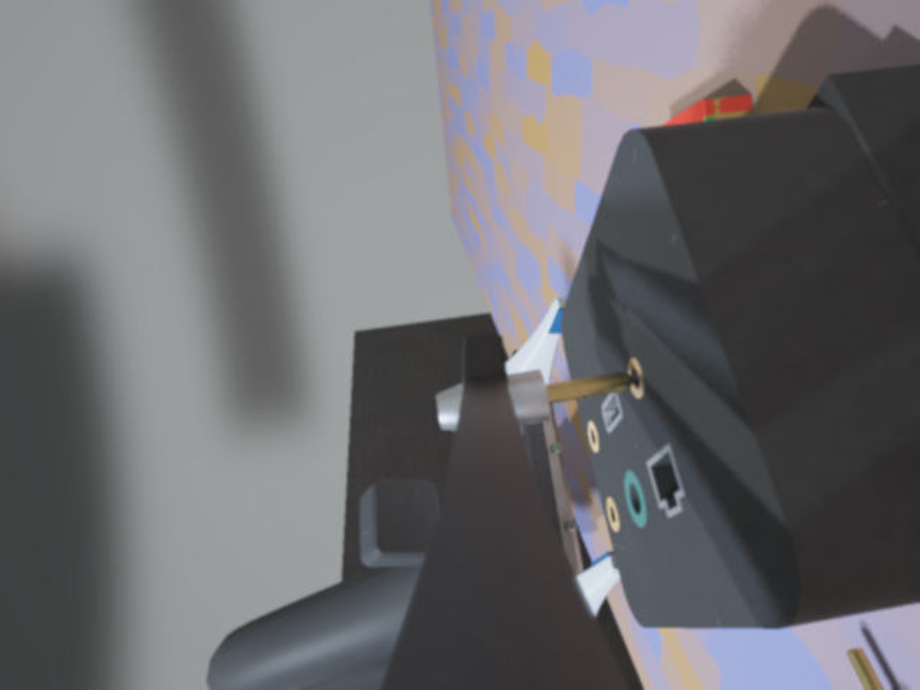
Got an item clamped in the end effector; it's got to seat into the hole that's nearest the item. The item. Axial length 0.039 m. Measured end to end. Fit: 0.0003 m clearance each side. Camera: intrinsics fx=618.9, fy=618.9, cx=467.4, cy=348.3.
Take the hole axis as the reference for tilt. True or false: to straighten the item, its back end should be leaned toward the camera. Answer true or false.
true
